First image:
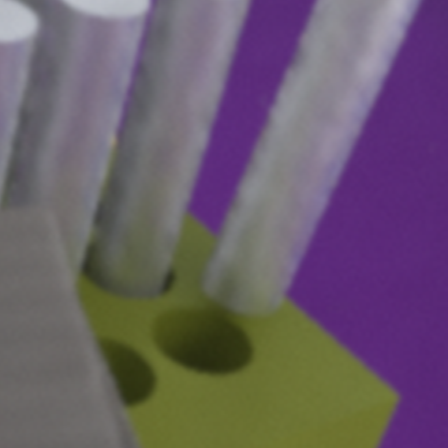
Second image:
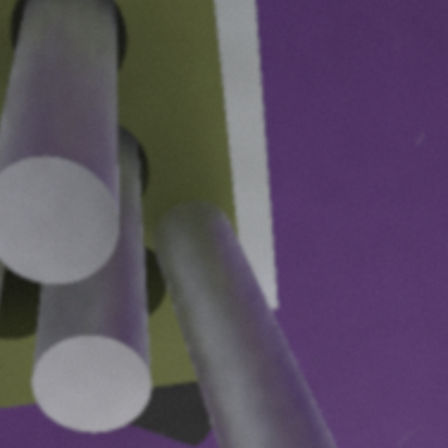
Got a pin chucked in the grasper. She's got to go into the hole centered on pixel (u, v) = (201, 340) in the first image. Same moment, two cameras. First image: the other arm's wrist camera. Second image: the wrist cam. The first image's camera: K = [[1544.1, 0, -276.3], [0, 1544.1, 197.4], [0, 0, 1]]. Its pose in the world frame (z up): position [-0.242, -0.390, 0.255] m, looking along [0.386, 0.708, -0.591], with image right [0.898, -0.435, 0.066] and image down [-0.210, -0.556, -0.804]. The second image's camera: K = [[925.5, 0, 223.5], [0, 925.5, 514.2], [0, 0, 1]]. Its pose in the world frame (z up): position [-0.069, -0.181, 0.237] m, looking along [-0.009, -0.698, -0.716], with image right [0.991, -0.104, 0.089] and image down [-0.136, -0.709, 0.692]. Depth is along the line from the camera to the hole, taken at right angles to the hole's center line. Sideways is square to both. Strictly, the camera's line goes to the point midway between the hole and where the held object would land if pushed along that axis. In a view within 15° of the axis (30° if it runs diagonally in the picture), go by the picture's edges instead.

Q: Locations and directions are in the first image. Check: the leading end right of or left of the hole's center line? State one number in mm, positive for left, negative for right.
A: -3.1
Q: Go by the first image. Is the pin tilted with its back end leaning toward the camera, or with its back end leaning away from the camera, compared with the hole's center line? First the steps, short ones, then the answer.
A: If it were straight, the pin would be seen about 54° from end-on
It's seen about 60° from end-on
Its back end leans 60 - 54 = 6° away from the camera, so its leading end points toward the camera
So: Away
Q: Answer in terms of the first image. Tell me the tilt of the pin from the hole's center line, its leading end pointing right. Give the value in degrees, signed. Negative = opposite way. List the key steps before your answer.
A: Leading end at (239,291)
50 mm back along its center line: (357,24)
If it were straight, that would be at (329,30)
The difference has a component of 25.4 px right
At about 7.17 px/mm, that's 25.4 / 7.17 = 3.5 mm
Its back end leans asin(3.5 / 50) = 4° that way, so its leading end points left
So: -4
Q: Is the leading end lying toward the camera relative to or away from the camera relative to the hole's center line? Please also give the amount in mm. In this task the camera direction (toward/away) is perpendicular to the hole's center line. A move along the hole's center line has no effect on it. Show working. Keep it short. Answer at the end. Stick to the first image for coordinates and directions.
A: The first image: leading end at (239,291), hole at (201,340)
The second image: leading end at (193,238), hole at (119,283)
Let g be the gap along the axis, d the offset away from the first image's camera, and s the offset to the right in the first image
s ≈ 3.1 mm
In the first image it looks 9.7 mm out along the axis: 0.79 g + 0.61 d = 9.7
In the second image it looks -7.2 mm out along the axis: 0.5 g - 0.65 d + 0.58 s = -7.2
Solving: g = 1.0 mm, d = 14.6 mm
So: Away, 14.6 mm
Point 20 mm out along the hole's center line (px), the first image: (234,241)
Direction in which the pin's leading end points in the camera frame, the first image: [-0.17, 0.83, 0.54]
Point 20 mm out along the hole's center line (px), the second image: (121,349)
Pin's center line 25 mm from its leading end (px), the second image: (224,317)
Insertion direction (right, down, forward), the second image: [-0.09, -0.69, 0.72]
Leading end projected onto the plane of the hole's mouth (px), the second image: (192,236)
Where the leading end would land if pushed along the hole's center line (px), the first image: (238,295)
